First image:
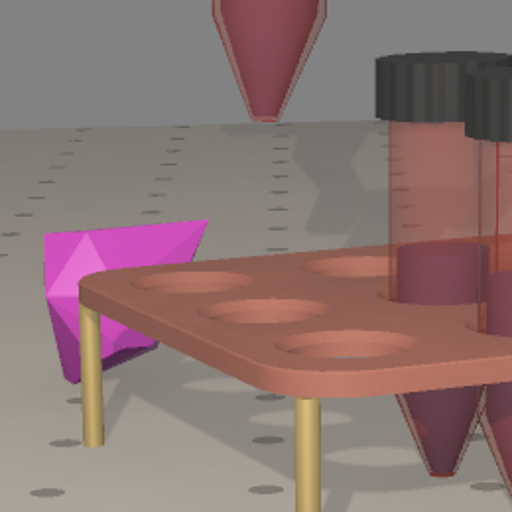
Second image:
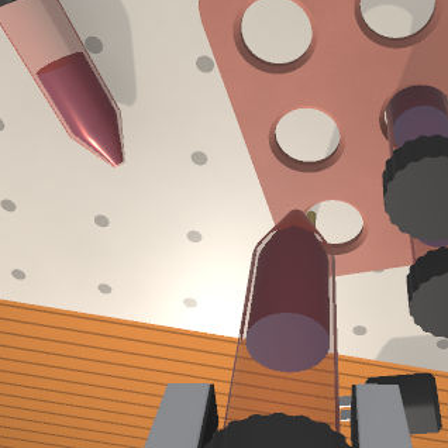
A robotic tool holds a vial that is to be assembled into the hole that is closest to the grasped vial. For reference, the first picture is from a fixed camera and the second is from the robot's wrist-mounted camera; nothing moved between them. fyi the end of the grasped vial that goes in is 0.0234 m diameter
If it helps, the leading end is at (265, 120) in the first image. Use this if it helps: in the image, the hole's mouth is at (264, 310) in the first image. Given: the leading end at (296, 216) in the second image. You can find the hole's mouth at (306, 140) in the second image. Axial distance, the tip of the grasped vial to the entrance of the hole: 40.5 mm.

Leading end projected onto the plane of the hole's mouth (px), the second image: (306, 151)
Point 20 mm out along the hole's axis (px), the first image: (263, 216)
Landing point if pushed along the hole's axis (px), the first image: (267, 314)
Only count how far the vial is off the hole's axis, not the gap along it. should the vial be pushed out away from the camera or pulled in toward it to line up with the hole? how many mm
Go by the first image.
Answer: pushed out away from the camera, 4.8 mm
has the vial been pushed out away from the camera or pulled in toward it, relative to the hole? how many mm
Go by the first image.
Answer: pulled in toward the camera, 4.8 mm
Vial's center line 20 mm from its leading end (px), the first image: (268, 21)
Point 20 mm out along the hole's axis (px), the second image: (302, 169)
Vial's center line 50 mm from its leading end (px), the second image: (287, 343)
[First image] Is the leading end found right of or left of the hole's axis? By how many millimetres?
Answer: Right, 0.6 mm
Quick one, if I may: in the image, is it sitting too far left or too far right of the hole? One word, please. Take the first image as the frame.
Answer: right
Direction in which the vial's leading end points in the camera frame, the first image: [-0.02, 0.97, 0.26]
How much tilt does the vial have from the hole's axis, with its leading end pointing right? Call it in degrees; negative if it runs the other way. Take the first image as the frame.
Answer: -3
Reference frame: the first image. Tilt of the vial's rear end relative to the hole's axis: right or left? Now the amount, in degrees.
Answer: Right, 3°
